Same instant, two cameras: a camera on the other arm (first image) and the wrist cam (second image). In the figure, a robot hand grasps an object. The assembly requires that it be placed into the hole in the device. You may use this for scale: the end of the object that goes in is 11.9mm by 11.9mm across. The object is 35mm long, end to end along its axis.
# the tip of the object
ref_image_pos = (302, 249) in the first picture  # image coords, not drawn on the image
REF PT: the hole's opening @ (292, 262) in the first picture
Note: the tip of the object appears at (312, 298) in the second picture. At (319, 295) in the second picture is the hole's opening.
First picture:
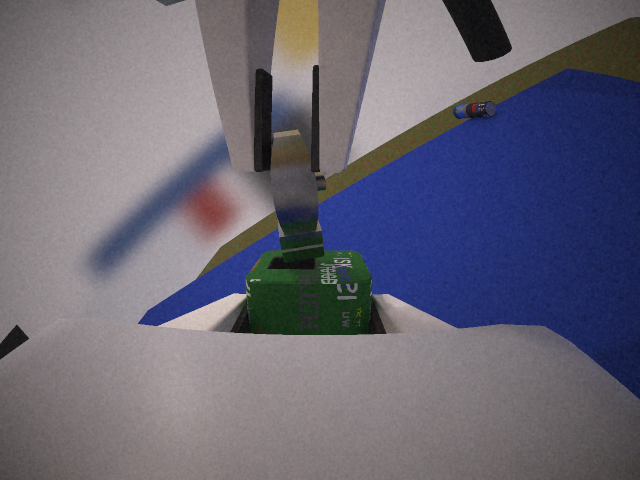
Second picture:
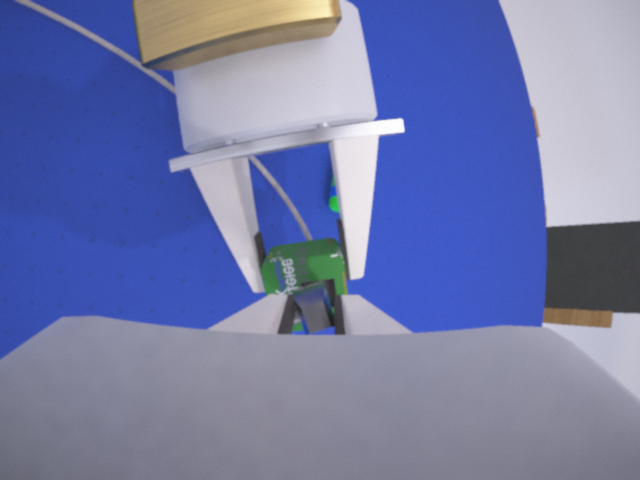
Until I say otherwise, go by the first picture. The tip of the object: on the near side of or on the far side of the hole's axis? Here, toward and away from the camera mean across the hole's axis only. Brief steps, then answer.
The first picture: tip at (302, 249), hole at (292, 262)
The second picture: tip at (312, 298), hole at (319, 295)
Let g be the gap along the axis, d the offset away from the first picture's camera, and s the offset to the right in the first picture
s ≈ 2.9 mm
In the first picture it looks 3.8 mm out along the axis: 0.96 g + 0.27 d = 3.8
In the second picture it looks 1.2 mm out along the axis: 0.46 g + 0.87 d + 0.18 s = 1.2
Solving: g = 4.4 mm, d = -1.5 mm
So: near side
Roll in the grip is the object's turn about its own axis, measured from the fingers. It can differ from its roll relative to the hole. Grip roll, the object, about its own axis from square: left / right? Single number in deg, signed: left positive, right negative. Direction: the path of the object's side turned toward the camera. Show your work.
Across its tip, its midline runs from (283, 252) to (320, 246)
Square in the fingers, that would run from (284, 249) to (320, 249)
So it's rolled about 18° right
So: -18
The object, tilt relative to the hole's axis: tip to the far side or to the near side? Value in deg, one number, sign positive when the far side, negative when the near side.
18
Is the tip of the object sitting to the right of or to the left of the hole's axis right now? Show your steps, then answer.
Tip at (302, 249), hole at (292, 262)
Gap along the axis ≈ 4.4 mm
Pushed straight in, it lands at (302, 263)
Its miss has a component of 9.5 px right
Scale that way ≈ 3.24 px/mm
Offset = 9.5 / 3.24 = 2.9 mm
So: right
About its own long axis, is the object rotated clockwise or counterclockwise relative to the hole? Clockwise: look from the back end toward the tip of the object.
counterclockwise
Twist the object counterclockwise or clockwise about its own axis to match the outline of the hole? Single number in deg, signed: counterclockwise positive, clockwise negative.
-8
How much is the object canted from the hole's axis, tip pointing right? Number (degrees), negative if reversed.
7
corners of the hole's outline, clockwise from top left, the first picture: (274, 256), (314, 257), (313, 268), (268, 268)
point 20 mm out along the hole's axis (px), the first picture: (291, 197)
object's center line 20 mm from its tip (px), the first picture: (293, 187)
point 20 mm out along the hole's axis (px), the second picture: (320, 320)
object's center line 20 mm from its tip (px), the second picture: (314, 307)
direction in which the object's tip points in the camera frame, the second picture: [-0.06, 0.03, 1.00]
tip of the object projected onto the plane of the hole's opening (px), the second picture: (312, 293)
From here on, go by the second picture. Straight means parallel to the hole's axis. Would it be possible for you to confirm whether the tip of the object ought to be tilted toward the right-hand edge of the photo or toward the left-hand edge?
It ought to be tilted toward the right-hand edge.
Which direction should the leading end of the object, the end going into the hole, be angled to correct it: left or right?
right
